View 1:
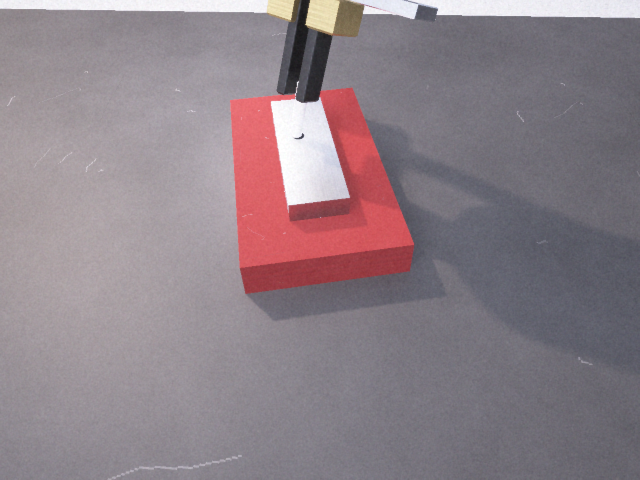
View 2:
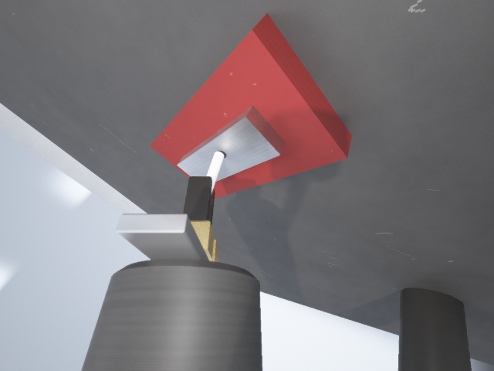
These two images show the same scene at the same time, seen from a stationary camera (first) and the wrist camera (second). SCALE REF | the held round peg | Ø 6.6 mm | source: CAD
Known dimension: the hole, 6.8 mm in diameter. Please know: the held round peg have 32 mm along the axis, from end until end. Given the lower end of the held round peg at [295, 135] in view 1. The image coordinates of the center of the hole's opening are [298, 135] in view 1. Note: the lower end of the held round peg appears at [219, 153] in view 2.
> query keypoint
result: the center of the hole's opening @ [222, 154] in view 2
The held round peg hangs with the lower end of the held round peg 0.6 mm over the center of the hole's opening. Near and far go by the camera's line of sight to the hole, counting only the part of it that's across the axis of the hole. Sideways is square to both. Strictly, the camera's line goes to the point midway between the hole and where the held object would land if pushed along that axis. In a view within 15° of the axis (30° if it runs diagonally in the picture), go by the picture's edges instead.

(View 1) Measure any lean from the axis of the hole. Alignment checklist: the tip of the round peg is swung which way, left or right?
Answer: left

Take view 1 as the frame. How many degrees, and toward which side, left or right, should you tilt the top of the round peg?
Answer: 12 degrees, left
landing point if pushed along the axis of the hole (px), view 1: [295, 136]
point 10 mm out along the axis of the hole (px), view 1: [297, 120]

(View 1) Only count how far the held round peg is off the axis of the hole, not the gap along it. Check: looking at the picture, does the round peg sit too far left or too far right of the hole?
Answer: Too far left
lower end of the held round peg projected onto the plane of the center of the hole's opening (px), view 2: [220, 152]
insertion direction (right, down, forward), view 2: [0.38, -0.77, 0.51]
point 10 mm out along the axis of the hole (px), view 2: [215, 164]
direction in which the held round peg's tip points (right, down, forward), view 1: [-0.17, 0.71, 0.68]
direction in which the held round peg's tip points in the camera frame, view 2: [0.23, -0.87, 0.43]
